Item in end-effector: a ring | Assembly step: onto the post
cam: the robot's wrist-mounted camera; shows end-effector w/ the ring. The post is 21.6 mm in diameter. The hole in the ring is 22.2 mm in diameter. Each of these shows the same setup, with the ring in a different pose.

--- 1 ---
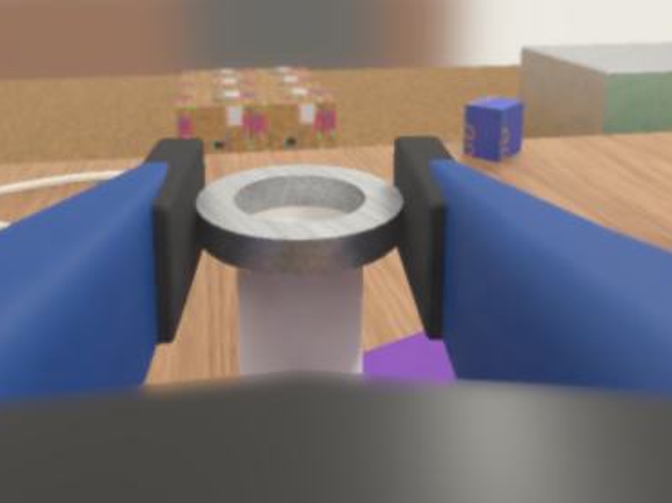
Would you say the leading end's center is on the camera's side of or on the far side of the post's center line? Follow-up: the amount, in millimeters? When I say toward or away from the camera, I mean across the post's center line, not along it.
0.0 mm
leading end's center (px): [299, 229]
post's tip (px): [299, 230]
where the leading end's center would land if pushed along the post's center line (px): [299, 230]
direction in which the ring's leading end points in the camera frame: [0.00, 0.98, 0.18]
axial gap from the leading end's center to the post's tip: 0.1 mm

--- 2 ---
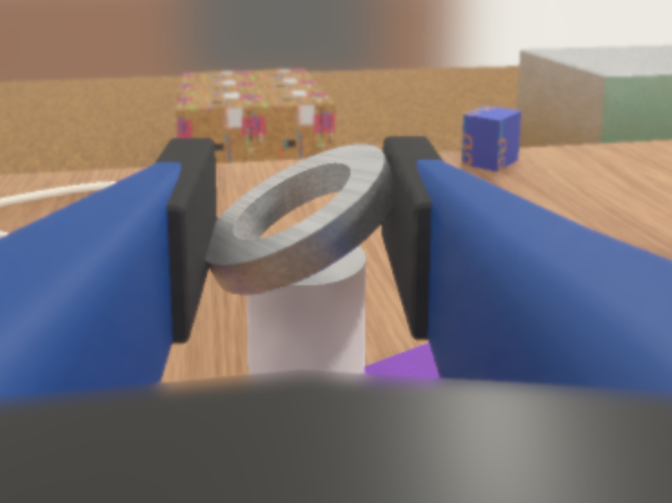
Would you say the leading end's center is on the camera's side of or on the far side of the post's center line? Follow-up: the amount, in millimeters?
camera's side, 5.8 mm
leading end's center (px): [307, 228]
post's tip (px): [306, 256]
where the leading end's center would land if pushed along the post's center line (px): [307, 271]
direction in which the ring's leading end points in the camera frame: [0.46, 0.87, 0.19]
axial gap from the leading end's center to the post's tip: 7.8 mm

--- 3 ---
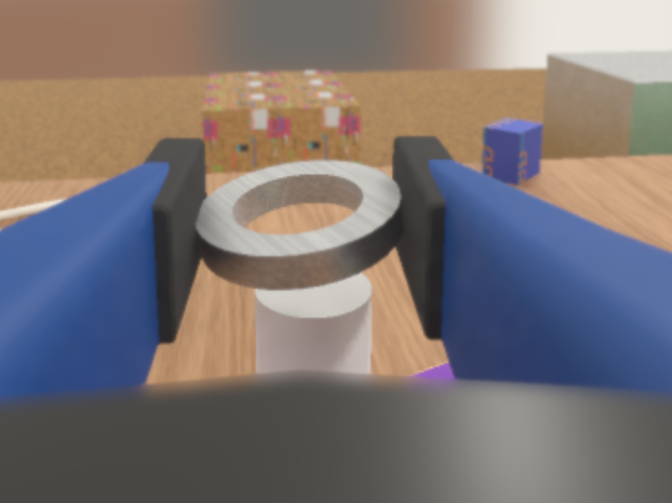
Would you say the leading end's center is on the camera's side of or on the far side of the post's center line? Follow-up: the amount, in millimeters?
camera's side, 7.5 mm
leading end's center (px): [301, 232]
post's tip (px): [313, 287]
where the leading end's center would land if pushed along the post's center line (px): [302, 308]
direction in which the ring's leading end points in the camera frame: [0.12, 0.96, 0.26]
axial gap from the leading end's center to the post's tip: 13.9 mm

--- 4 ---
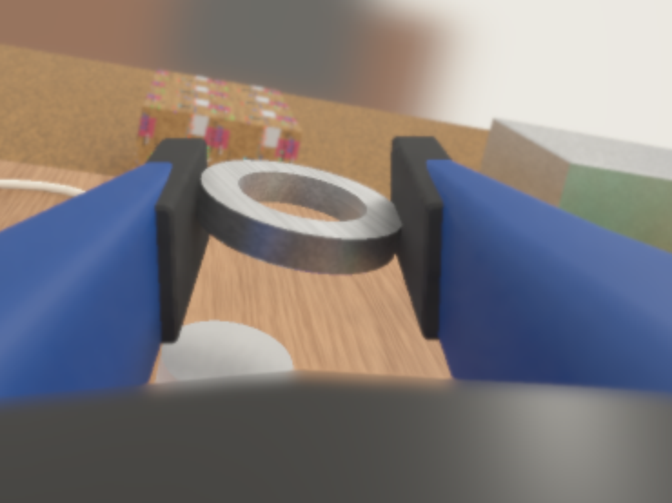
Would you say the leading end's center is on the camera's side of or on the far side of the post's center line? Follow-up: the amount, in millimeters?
far side, 7.5 mm
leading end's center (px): [295, 227]
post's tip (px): [228, 356]
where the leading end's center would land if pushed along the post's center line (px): [271, 340]
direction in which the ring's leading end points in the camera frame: [-0.21, 0.97, 0.14]
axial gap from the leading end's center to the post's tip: 21.0 mm

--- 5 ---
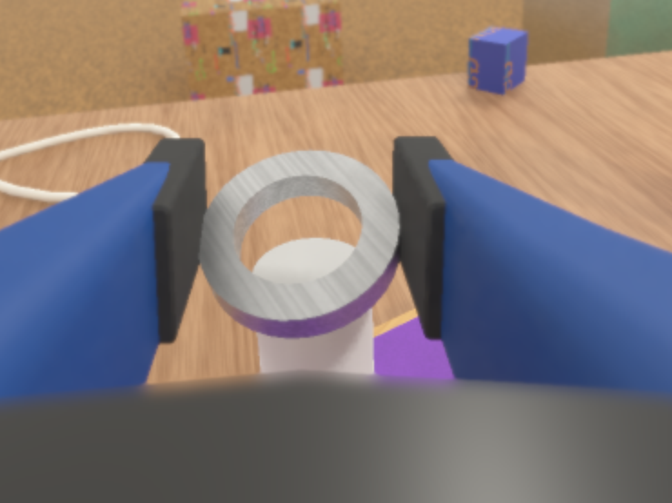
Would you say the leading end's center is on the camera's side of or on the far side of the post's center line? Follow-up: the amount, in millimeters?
camera's side, 1.4 mm
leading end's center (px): [302, 246]
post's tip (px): [311, 271]
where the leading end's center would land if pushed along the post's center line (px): [304, 277]
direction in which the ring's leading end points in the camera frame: [0.15, 0.75, 0.64]
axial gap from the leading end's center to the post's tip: 6.5 mm

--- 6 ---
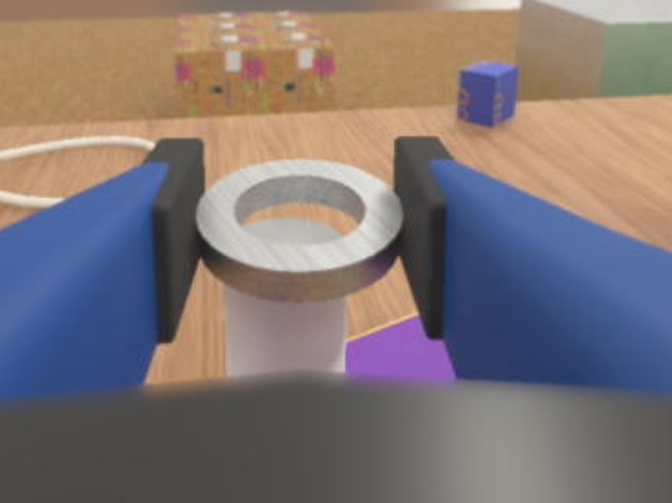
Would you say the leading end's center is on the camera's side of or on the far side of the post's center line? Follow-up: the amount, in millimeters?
camera's side, 0.8 mm
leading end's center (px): [299, 237]
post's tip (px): [284, 246]
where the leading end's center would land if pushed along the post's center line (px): [299, 248]
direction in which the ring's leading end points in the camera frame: [-0.01, 0.94, 0.35]
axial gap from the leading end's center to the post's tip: 2.2 mm

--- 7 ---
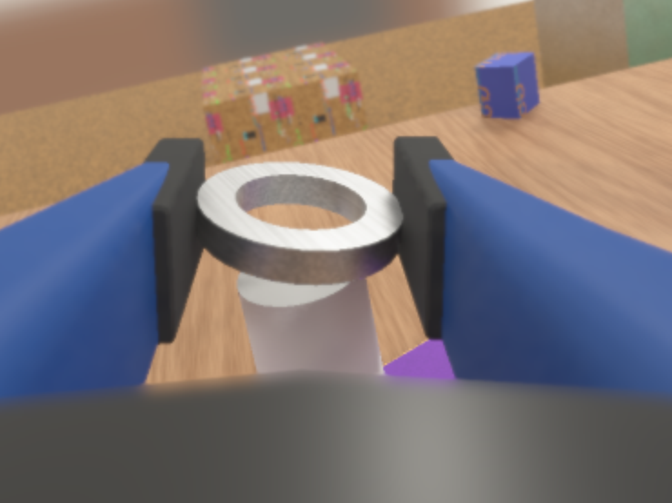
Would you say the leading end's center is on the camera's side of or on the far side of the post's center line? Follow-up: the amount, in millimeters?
far side, 1.9 mm
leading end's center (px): [297, 231]
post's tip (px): [299, 269]
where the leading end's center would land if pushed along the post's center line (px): [304, 262]
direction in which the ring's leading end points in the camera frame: [-0.10, 0.97, 0.23]
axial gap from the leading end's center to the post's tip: 5.9 mm

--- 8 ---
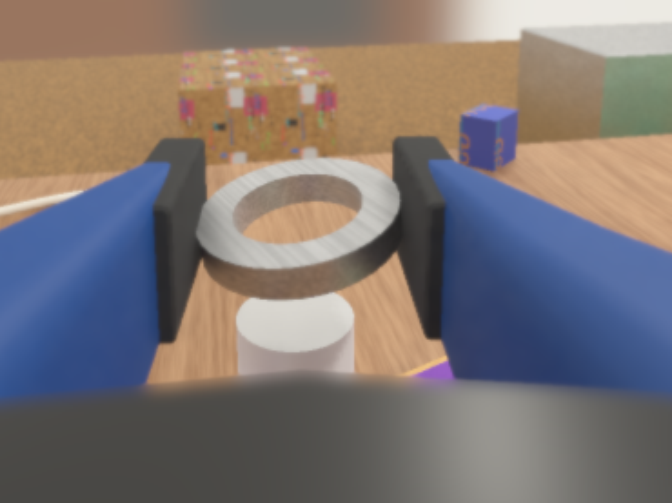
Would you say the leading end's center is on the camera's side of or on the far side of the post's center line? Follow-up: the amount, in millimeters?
camera's side, 4.9 mm
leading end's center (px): [302, 235]
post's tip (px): [295, 315]
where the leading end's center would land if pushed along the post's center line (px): [304, 331]
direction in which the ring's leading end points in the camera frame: [0.14, 0.93, 0.33]
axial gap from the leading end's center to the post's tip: 18.3 mm
